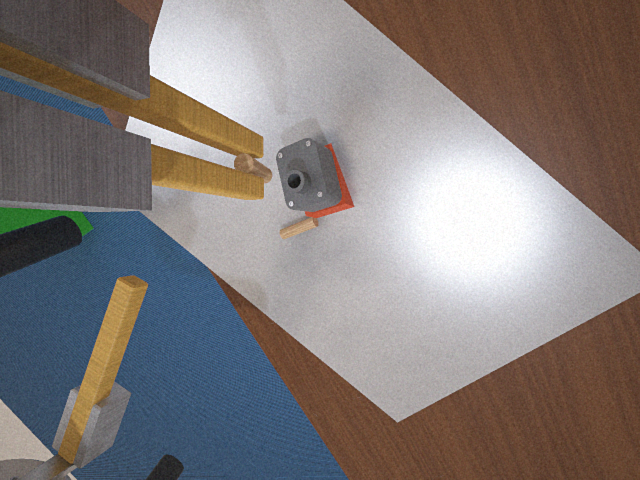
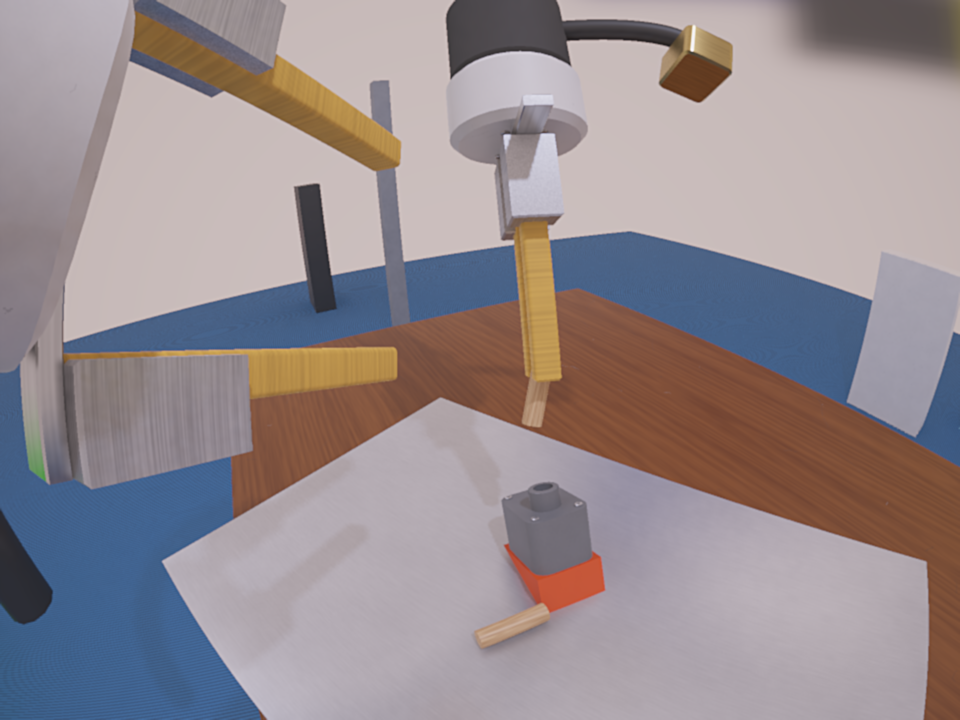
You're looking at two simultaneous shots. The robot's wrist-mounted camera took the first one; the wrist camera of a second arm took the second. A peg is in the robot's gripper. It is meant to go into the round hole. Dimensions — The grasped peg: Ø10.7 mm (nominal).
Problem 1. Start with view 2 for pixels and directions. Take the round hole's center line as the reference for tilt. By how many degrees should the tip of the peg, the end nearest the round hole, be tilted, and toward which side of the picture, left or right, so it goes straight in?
20° to the right
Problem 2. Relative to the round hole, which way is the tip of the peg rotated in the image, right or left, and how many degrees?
Left, 20 degrees
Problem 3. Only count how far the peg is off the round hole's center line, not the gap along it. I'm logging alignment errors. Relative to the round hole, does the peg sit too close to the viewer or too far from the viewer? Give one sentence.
It sits too close to the viewer.
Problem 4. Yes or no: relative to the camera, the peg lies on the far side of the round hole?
No
